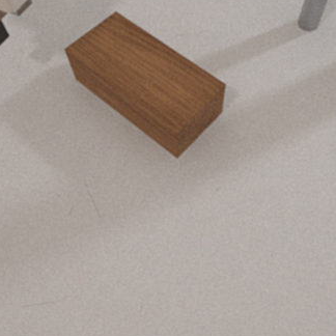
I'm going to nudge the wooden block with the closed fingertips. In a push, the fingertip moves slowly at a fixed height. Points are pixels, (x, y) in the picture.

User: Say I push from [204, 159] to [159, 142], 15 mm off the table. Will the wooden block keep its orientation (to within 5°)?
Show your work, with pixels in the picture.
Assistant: In the picture, it goes mostly left.
The center of mass is at [145, 81].
The push's line passes below the center of mass.
Pushing left, below the center of mass, turns it clockwise.
Answer: No
